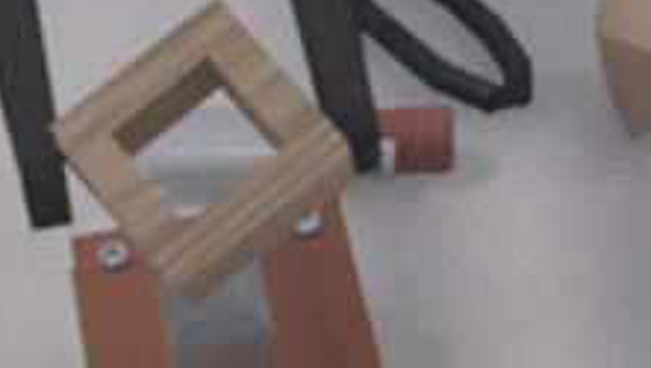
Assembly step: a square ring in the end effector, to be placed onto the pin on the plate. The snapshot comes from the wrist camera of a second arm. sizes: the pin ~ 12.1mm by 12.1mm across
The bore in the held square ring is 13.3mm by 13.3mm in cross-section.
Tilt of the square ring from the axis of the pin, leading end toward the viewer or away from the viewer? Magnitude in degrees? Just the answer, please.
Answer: Away, 15.1 degrees
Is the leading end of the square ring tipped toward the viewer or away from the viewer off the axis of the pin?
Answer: Away
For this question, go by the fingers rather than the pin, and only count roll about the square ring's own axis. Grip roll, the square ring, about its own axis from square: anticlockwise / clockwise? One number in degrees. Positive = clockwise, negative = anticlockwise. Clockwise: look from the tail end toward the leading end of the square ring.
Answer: -27.1
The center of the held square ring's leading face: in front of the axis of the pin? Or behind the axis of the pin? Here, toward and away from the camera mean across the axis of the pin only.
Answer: Behind
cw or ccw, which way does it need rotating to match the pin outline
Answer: cw
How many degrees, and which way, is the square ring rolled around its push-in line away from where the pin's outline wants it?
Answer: 26.1° counterclockwise.
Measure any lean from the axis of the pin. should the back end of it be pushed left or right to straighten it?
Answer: right
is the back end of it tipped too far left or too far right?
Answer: left
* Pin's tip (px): (212, 289)
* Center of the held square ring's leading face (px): (209, 169)
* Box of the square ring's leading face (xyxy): [63, 30, 359, 313]
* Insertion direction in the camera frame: [0.03, 0.47, 0.88]
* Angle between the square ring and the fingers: 104.5 degrees
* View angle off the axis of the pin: 36.0 degrees
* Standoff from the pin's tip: 17.9 mm
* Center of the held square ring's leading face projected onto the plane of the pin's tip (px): (221, 268)
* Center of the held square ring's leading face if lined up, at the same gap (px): (199, 191)
